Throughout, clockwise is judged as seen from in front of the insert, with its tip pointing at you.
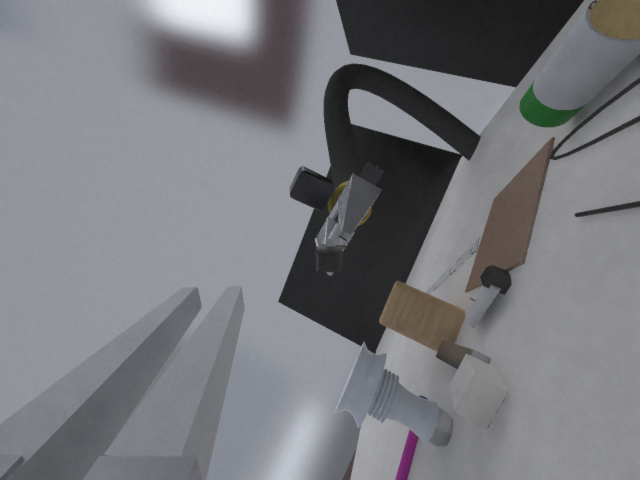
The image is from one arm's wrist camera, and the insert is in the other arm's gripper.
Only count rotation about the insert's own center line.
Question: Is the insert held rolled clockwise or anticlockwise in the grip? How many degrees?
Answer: 30° anticlockwise
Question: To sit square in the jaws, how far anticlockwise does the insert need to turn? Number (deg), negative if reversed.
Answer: -30
